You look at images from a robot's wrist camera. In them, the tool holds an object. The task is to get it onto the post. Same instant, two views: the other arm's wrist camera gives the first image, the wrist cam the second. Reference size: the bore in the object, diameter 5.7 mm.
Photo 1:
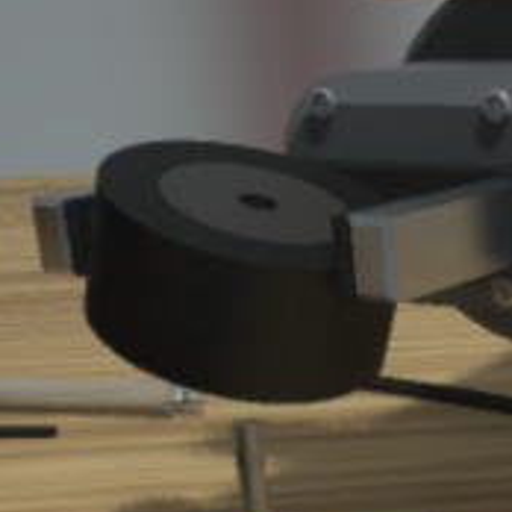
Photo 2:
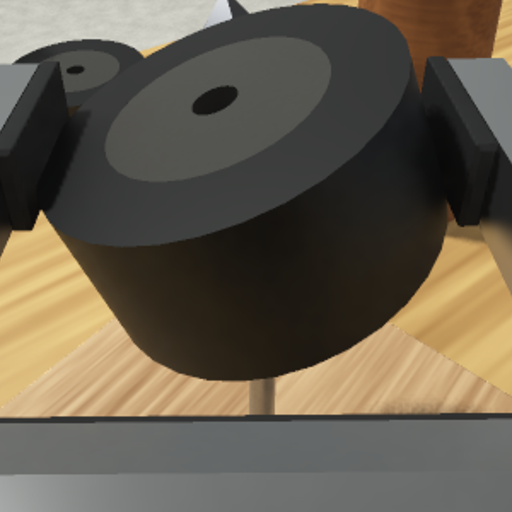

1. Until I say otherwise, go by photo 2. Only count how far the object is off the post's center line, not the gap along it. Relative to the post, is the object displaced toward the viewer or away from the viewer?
Toward the viewer

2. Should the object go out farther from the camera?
Yes

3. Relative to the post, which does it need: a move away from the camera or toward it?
away

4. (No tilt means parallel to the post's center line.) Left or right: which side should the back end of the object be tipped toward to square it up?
Right

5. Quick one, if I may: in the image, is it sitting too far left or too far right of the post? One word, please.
right

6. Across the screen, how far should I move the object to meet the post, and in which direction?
1 mm to the left

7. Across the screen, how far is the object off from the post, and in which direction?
1 mm to the right
